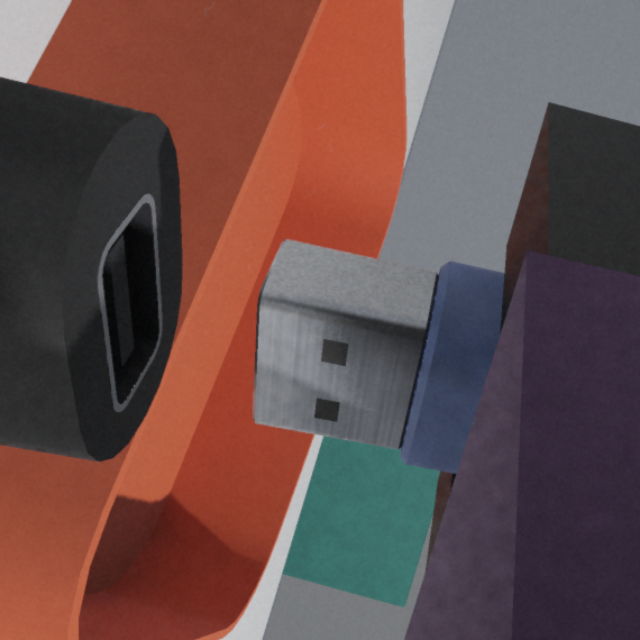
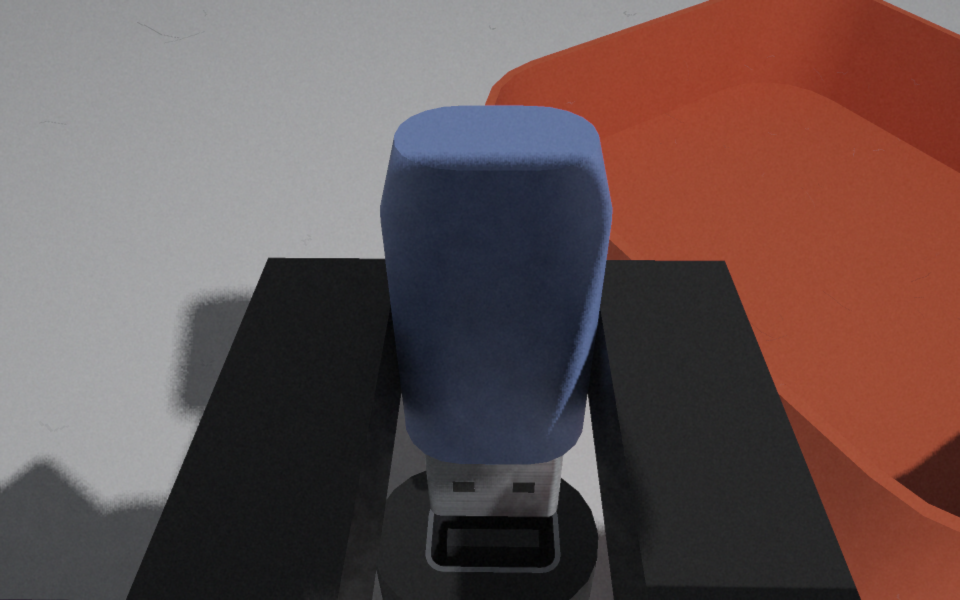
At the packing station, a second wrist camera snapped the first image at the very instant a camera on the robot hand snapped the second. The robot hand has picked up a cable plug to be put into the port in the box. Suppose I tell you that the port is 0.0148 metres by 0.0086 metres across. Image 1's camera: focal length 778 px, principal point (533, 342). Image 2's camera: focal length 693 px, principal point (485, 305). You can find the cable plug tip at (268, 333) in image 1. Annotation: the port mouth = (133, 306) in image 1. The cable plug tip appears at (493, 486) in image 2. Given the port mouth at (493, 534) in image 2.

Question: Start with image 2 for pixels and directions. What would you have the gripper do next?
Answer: It's lined up and straight, so slide it straight in.
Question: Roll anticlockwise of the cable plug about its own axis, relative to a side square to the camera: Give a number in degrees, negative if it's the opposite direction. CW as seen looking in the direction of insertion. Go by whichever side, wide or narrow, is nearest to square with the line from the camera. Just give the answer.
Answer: 0
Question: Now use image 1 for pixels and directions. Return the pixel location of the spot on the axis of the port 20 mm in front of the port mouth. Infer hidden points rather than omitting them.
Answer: (398, 359)
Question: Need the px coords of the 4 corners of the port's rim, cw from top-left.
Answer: (150, 193), (160, 340), (118, 413), (99, 260)
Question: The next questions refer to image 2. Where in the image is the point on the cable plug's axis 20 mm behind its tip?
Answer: (494, 362)
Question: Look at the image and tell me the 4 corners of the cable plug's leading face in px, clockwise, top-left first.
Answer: (434, 457), (554, 459), (558, 518), (428, 516)
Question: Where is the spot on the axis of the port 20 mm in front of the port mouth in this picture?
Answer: (493, 430)
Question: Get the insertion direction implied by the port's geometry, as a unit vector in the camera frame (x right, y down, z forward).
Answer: [0.00, 0.75, 0.66]
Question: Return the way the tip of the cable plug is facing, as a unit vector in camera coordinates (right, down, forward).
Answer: [0.00, 0.75, 0.66]
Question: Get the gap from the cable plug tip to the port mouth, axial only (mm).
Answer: 9.9 mm
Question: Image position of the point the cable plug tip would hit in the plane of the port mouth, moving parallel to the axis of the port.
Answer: (493, 533)
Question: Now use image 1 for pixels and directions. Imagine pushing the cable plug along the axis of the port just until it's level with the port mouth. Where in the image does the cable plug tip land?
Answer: (134, 305)
